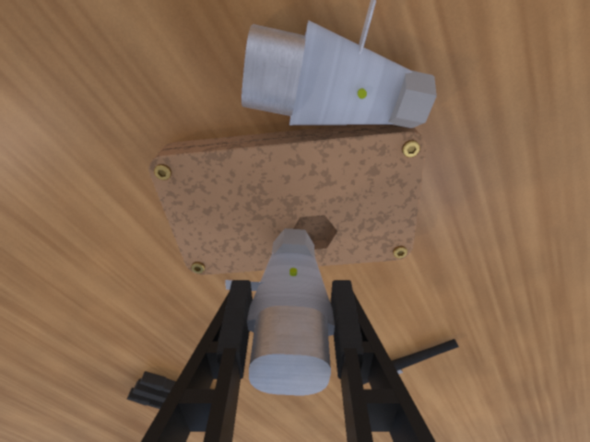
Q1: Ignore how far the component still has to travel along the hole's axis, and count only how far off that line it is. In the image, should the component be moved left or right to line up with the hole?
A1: Right
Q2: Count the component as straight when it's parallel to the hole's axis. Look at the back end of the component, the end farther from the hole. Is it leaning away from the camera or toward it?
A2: Away
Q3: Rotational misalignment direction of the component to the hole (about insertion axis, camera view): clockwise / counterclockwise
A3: clockwise
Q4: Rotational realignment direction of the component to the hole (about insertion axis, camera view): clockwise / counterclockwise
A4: counterclockwise
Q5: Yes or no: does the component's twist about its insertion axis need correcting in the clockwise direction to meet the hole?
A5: No
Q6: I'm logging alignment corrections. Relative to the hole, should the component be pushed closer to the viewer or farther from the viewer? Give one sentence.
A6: It should be pushed closer to the viewer.
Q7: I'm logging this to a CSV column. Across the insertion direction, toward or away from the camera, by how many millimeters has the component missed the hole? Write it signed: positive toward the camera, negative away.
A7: -3.4
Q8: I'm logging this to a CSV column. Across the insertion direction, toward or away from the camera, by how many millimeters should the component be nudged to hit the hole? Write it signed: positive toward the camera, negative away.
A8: 3.4
